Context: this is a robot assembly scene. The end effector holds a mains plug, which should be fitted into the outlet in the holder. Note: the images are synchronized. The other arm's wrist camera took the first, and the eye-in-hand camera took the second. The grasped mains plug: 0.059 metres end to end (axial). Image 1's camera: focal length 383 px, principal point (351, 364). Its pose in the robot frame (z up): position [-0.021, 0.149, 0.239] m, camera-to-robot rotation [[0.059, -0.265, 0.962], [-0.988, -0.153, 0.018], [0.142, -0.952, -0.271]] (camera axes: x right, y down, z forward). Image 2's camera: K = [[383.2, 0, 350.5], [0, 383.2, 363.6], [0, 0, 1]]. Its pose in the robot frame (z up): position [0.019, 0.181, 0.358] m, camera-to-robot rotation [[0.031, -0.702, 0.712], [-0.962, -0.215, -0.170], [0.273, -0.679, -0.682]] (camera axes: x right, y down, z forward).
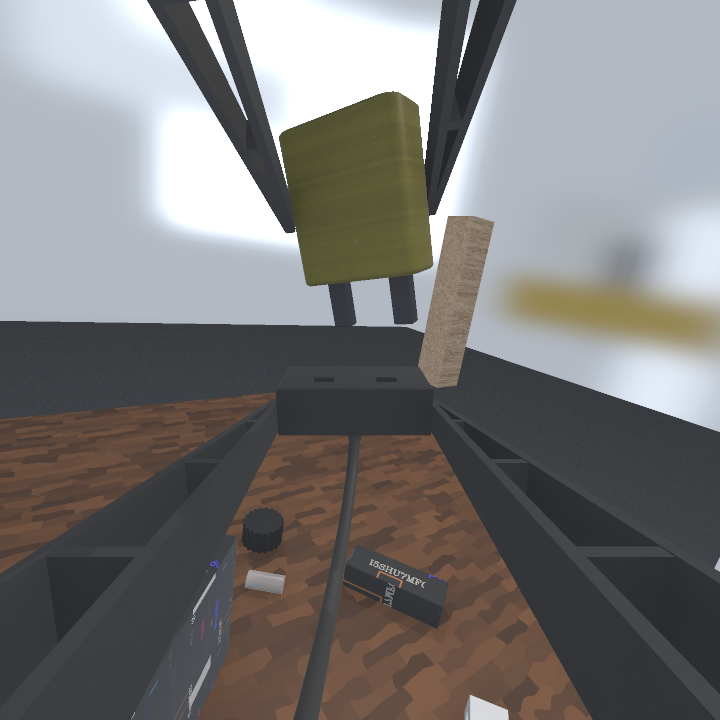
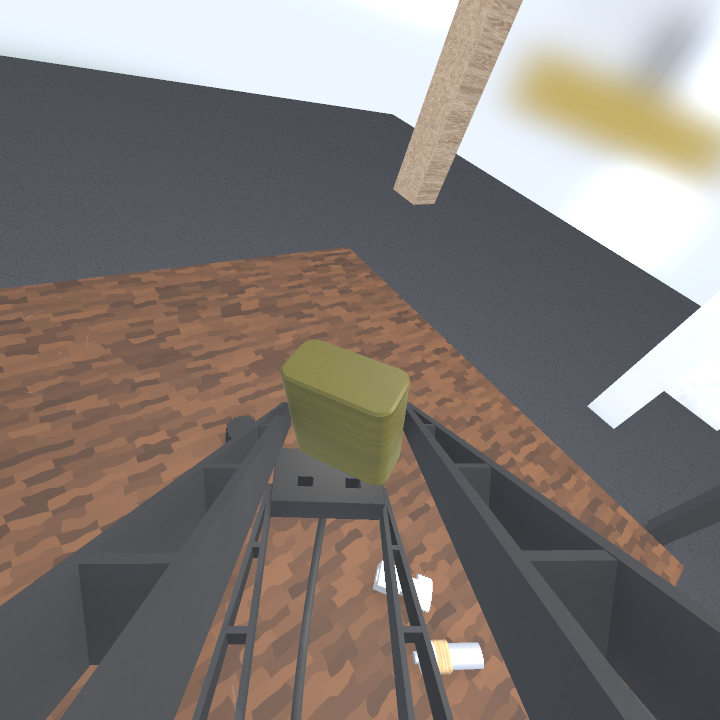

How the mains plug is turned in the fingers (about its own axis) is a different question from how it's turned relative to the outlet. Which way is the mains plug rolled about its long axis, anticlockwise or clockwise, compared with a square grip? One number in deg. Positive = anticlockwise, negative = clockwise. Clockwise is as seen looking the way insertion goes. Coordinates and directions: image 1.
-29

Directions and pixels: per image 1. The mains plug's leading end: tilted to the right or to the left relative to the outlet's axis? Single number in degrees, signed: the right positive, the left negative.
9

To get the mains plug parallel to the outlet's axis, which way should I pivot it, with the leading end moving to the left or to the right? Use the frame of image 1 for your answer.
left

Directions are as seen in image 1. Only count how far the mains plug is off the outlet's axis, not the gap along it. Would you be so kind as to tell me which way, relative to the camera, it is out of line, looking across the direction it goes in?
Toward the camera

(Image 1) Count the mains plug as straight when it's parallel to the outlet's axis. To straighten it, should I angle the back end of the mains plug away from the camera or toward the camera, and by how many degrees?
Away from the camera, 2 degrees

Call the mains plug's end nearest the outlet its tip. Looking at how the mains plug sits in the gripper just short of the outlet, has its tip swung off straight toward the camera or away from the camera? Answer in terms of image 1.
Its tip has swung 2° away from the camera.

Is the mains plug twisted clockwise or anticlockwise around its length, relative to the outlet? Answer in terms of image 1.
clockwise

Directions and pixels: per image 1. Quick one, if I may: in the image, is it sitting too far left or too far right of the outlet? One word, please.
right

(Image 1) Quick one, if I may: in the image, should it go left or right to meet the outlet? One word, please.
left
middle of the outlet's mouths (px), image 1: (355, 379)
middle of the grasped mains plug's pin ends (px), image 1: (374, 324)
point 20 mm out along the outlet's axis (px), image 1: (355, 322)
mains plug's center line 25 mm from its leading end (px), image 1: (363, 245)
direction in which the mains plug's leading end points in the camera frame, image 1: [0.16, 0.95, 0.28]
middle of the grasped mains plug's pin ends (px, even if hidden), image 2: (348, 467)
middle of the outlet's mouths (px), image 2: (329, 482)
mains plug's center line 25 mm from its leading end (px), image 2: (347, 434)
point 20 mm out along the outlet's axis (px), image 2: (333, 459)
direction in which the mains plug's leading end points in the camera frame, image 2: [0.02, 0.69, 0.72]
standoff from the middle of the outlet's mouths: 20 mm
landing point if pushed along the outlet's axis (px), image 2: (343, 490)
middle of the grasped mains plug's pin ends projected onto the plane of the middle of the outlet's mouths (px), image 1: (373, 382)

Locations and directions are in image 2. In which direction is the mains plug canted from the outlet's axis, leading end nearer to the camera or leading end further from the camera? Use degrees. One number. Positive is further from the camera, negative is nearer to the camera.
3
